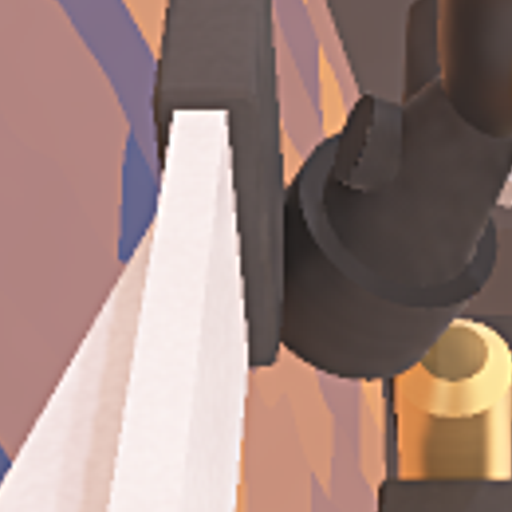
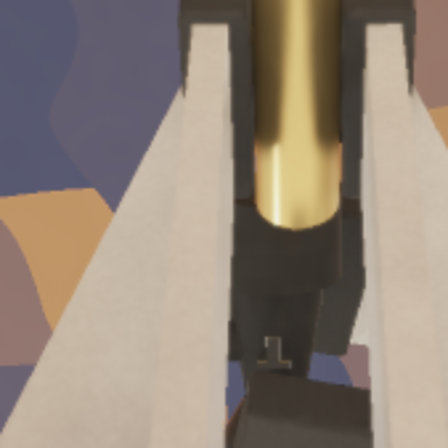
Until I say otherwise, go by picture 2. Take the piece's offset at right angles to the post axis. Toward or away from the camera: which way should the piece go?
Toward the camera
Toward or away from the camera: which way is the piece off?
Away from the camera
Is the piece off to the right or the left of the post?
It's off to the left.
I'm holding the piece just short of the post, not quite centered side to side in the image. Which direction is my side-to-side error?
Leftward.
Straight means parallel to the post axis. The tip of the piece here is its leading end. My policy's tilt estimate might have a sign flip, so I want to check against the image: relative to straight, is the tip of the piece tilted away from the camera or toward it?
The tip is tilted away from the camera.
